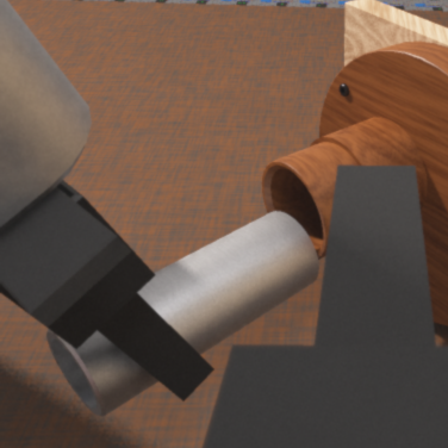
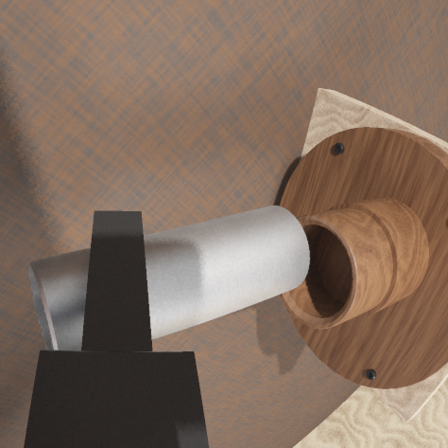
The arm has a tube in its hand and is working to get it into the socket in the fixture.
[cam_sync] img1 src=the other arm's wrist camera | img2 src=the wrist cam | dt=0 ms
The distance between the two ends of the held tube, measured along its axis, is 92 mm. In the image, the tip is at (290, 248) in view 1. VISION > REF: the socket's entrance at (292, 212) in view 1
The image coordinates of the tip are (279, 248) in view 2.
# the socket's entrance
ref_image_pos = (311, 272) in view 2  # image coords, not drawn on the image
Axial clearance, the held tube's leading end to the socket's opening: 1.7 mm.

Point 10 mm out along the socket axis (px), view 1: (271, 222)
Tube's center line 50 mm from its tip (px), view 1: (185, 309)
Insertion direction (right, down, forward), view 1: [0.73, -0.39, 0.55]
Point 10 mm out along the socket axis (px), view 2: (292, 278)
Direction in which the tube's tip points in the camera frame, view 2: [0.93, -0.19, 0.32]
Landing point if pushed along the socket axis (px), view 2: (282, 247)
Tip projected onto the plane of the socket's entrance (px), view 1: (294, 247)
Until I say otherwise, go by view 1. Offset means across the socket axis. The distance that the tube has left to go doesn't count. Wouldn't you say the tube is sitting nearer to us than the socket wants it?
No
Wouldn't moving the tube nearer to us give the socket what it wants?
Yes
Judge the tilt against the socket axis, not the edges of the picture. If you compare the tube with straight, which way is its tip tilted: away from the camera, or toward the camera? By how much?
Away from the camera, 4 degrees
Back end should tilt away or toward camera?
away
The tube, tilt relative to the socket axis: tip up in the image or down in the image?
Up
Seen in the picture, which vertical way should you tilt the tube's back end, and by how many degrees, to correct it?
Up, 3°
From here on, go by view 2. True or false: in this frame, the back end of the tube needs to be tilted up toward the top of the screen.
True
